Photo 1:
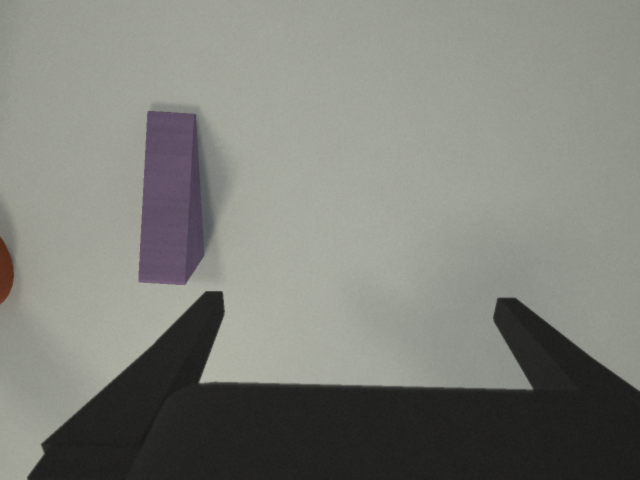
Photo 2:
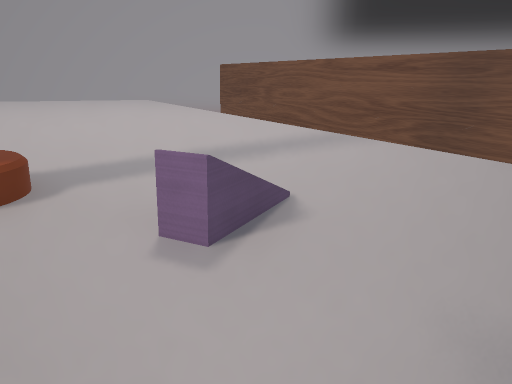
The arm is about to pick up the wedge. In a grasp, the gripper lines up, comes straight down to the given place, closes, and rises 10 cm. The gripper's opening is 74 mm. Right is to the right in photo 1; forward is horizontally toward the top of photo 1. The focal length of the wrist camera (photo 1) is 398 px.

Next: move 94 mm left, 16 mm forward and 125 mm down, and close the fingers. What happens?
It's held firmly, and lifts cleanly.
